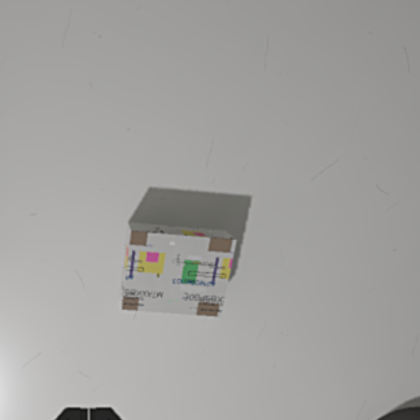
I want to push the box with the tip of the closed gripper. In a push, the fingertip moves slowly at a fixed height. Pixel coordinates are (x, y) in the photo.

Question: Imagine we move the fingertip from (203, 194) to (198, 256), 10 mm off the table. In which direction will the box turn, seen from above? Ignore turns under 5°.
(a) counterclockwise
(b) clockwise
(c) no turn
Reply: b
